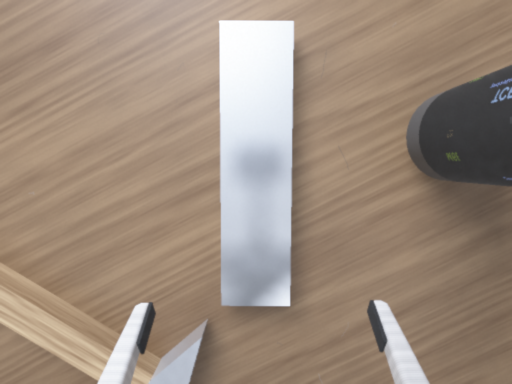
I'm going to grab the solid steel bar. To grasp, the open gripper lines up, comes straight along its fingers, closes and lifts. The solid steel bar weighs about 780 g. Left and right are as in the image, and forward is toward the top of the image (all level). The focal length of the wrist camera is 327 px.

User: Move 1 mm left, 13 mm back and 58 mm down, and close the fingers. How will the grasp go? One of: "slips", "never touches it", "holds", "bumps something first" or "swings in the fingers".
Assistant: never touches it
